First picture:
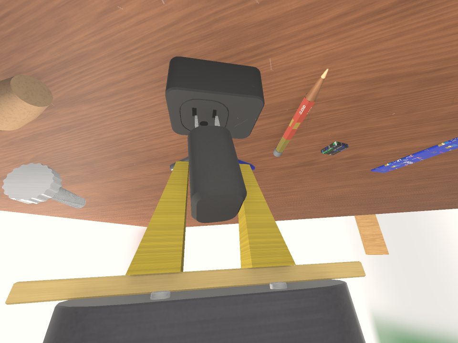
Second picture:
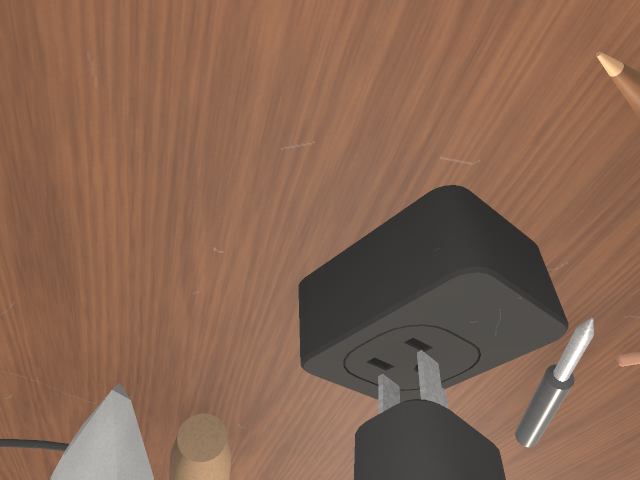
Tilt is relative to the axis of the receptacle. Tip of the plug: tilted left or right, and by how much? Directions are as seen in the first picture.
Left by 6°
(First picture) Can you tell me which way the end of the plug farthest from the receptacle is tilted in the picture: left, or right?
Right
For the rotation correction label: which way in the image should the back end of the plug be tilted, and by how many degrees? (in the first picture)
Left, 6°
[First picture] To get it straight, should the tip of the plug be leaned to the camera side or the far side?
Lean it 15° to the camera side.
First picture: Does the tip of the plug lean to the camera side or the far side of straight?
It leans to the far side, by 15°.
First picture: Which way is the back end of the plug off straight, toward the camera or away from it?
Toward the camera, by 15°.
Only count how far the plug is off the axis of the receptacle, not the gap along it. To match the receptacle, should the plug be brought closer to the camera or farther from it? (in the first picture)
Closer
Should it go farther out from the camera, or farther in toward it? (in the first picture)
Farther in toward the camera, 1.3 mm.
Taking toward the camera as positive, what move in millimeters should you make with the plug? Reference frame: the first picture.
1.3 mm
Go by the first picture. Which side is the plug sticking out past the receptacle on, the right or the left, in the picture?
right
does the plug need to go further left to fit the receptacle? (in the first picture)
yes
